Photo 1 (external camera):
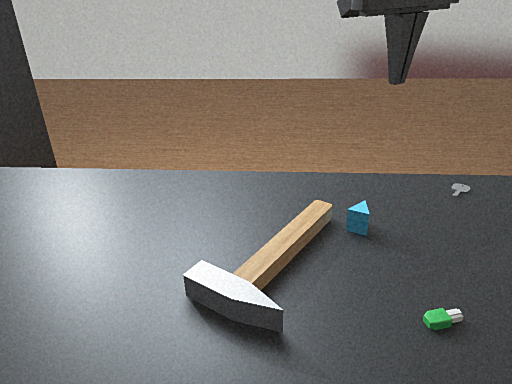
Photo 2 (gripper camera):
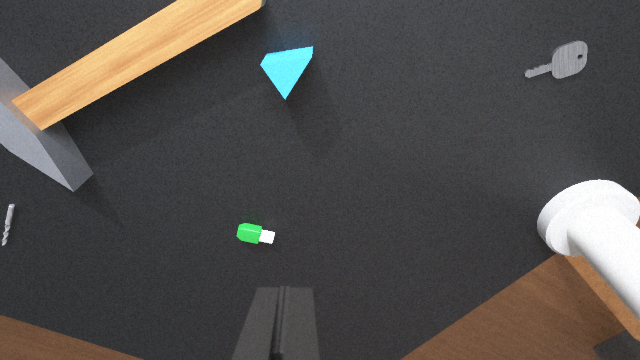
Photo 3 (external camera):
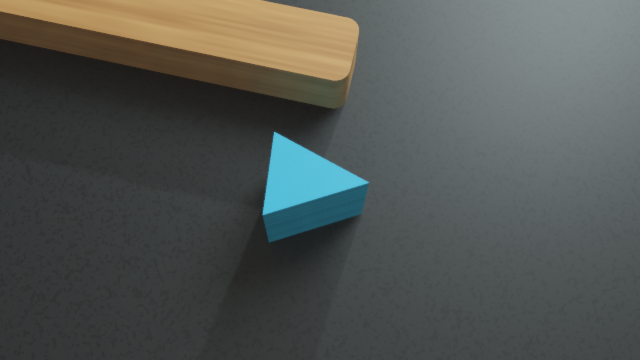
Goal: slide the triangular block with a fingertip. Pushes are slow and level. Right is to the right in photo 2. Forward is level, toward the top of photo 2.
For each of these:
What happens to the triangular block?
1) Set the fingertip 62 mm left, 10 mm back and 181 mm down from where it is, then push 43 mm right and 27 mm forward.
It slides along with almost no turn.
